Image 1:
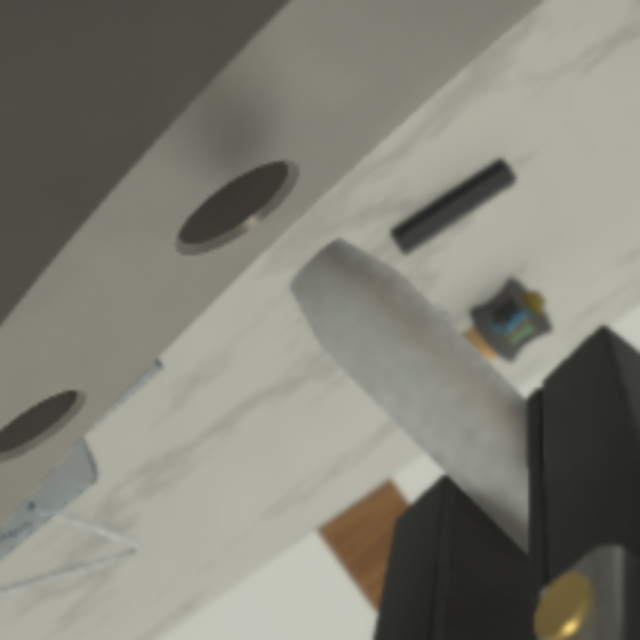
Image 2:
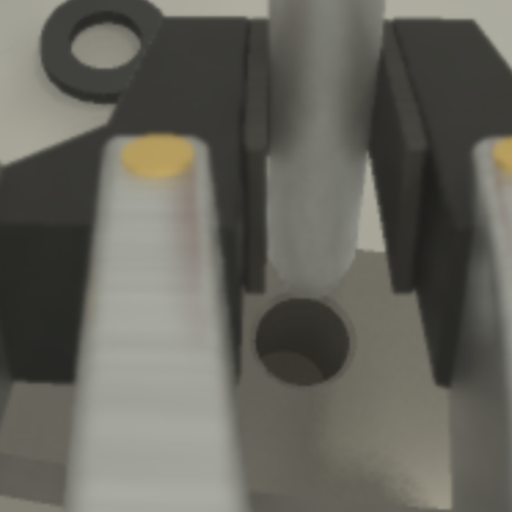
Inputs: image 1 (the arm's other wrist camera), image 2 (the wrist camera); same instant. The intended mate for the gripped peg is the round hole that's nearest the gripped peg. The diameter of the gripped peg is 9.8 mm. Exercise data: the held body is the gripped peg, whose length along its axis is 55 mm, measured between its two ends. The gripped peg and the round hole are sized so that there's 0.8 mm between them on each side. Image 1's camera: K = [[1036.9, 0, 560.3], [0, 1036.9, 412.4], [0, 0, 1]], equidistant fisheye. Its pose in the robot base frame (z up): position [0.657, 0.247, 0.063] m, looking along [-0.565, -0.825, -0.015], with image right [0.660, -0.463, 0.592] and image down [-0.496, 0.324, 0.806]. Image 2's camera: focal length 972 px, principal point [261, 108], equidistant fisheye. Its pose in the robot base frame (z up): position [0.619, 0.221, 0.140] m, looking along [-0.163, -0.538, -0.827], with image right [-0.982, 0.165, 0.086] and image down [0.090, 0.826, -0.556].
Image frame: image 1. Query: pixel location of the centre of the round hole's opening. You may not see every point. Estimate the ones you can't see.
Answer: [238, 209]
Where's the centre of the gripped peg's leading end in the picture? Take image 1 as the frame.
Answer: [315, 263]
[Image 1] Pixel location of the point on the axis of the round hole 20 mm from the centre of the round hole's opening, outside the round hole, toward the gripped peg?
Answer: [366, 393]
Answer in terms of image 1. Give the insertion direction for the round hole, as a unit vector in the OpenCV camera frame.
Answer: [-0.59, -0.81, 0.02]
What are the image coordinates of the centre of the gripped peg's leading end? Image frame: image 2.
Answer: [309, 275]
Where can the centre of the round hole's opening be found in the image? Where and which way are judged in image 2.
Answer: [303, 339]
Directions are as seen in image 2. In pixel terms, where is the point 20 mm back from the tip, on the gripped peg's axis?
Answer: [316, 166]
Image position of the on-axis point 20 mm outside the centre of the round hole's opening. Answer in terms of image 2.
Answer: [328, 271]
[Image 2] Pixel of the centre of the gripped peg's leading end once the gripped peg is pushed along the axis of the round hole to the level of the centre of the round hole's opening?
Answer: [302, 298]
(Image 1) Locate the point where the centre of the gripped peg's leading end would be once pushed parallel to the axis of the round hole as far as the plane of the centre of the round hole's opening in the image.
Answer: [274, 204]
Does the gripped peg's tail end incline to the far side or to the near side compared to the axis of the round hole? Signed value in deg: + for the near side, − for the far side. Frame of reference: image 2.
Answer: -6.8
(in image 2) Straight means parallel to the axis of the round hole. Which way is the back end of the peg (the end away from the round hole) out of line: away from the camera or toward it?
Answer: Away from the camera
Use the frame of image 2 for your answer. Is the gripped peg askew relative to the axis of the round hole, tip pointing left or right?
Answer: right
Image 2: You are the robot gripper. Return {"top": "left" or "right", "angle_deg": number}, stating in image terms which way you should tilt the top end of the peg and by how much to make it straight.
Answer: {"top": "right", "angle_deg": 7.6}
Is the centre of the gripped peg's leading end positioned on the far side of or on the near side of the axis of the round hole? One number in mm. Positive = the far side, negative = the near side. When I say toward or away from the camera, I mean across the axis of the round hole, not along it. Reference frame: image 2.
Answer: 5.1
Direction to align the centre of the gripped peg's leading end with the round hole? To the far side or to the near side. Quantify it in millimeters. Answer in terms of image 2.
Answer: 5.1 mm to the near side
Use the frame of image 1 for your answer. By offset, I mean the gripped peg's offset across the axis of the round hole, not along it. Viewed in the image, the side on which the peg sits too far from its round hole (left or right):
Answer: Right
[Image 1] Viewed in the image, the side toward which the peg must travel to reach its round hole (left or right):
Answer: Left
